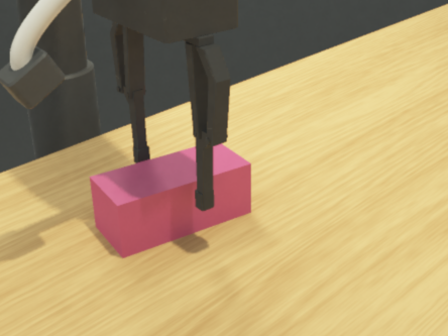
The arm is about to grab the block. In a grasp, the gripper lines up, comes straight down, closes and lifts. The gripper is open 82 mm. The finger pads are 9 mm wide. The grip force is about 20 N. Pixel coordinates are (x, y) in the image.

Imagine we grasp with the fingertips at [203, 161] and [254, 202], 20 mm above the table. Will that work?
Yes.
